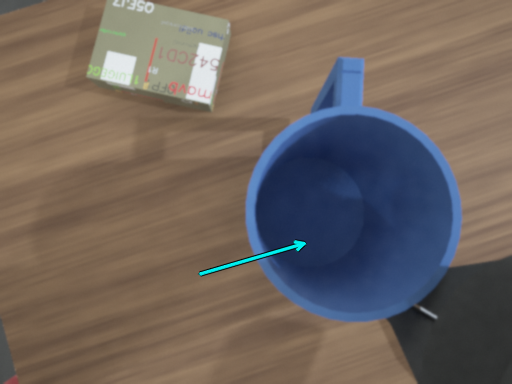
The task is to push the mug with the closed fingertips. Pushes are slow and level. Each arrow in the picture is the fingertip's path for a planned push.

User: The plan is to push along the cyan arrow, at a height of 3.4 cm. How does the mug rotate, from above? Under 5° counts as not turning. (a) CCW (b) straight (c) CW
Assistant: a
